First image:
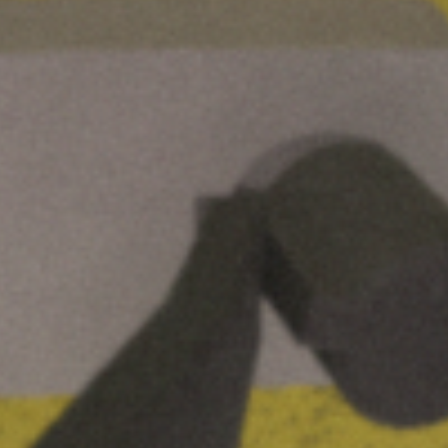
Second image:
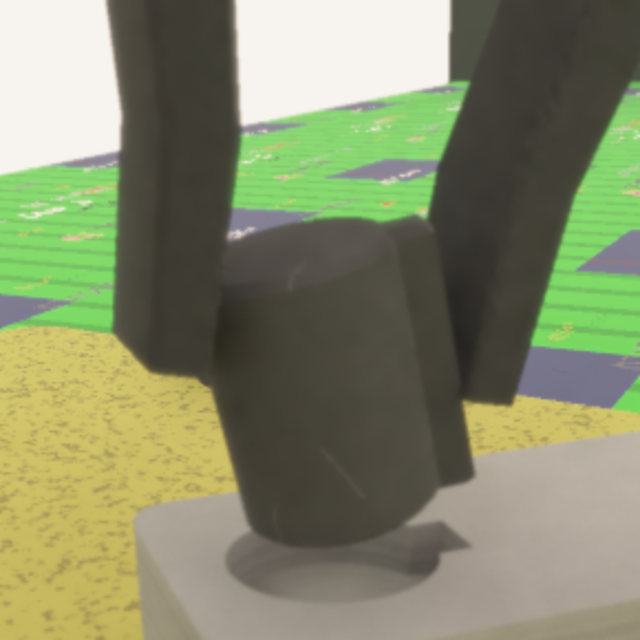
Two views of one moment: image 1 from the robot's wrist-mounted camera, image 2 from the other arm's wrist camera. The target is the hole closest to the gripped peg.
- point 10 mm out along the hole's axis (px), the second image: x=331, y=484
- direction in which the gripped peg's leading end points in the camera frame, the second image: [0.21, 0.85, 0.47]
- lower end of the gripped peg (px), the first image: x=335, y=224

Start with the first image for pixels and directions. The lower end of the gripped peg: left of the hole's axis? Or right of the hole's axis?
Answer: right

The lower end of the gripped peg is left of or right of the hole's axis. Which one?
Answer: right
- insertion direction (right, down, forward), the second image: [0.02, 0.91, 0.41]
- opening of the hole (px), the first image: x=324, y=224

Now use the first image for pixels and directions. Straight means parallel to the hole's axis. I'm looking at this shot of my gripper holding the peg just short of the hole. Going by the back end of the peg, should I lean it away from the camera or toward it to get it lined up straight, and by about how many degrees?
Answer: Toward the camera, 4°

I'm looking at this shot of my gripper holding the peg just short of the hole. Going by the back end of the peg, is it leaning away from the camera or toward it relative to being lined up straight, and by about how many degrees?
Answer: Away from the camera, 4°
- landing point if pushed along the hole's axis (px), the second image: x=344, y=567
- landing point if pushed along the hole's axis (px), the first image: x=325, y=196

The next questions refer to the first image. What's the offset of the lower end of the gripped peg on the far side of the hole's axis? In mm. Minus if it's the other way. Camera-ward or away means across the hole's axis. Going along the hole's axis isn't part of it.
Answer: -4.1

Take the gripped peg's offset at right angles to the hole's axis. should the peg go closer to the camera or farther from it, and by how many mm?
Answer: farther from the camera, 4.1 mm

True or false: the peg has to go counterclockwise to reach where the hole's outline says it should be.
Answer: True.
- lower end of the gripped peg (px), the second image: x=344, y=502
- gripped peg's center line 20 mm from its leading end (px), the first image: x=393, y=292

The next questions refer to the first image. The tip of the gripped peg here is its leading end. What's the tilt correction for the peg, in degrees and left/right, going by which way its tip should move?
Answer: 11° right
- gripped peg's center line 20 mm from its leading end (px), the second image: x=310, y=354
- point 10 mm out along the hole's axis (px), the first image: x=335, y=256
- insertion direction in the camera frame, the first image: [-0.17, -0.52, 0.84]
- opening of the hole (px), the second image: x=332, y=554

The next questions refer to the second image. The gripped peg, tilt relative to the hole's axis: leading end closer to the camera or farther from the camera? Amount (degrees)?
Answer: 5° farther

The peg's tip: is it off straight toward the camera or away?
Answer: Away, by 5°.
